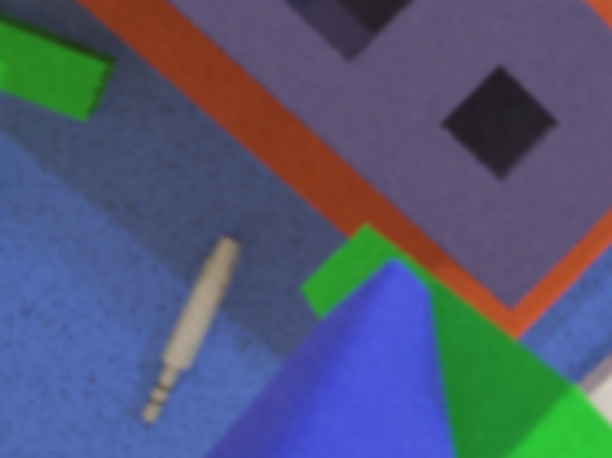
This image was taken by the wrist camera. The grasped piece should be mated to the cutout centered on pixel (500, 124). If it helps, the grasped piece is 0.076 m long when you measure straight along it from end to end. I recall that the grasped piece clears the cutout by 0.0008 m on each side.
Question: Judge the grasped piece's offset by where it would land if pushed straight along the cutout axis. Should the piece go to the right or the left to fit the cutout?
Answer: It should go to the right.
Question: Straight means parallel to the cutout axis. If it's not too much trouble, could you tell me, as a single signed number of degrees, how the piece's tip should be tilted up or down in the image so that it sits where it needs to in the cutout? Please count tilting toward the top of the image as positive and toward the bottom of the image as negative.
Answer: +6°
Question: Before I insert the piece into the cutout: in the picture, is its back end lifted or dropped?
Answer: Lifted
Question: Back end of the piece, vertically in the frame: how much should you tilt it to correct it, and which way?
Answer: 6°, down
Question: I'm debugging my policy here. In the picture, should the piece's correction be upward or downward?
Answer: Upward
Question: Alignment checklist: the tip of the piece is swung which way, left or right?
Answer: left
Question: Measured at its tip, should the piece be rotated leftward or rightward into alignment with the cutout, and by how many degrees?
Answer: Rightward, 9°
